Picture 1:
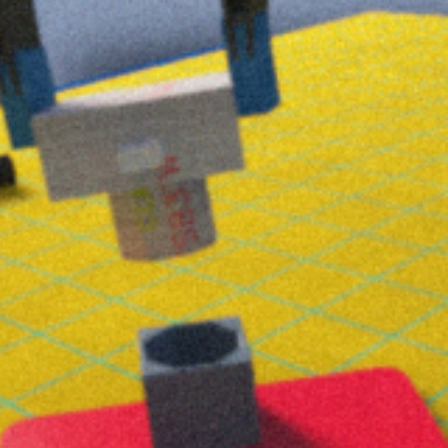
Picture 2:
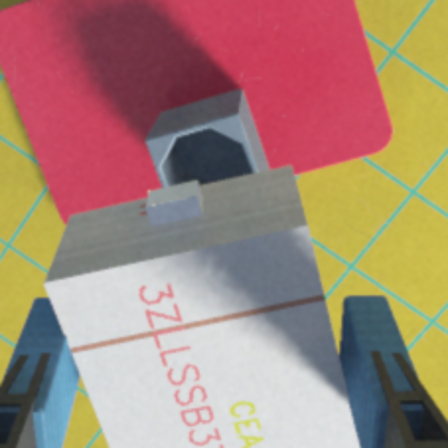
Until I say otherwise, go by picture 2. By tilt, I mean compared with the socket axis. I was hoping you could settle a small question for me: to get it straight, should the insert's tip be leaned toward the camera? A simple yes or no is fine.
No
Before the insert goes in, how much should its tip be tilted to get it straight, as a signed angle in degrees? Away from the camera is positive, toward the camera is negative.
+5°
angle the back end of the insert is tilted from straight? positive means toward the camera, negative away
-5°
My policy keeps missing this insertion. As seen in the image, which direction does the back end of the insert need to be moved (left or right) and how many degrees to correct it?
Left, 7 degrees
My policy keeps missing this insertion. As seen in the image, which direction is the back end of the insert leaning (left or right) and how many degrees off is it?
Right, 7 degrees
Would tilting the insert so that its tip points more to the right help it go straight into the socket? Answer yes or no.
yes
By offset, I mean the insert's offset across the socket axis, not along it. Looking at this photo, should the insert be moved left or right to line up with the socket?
It should be moved left.
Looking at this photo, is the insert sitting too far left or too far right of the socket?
It's sitting too far right.
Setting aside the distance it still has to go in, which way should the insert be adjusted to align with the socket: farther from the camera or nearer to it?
Nearer
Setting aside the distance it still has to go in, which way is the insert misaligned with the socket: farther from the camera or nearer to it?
Farther
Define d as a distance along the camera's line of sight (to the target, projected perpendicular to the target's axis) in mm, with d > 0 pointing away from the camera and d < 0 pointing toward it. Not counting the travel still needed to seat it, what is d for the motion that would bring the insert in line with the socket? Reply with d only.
-2.7
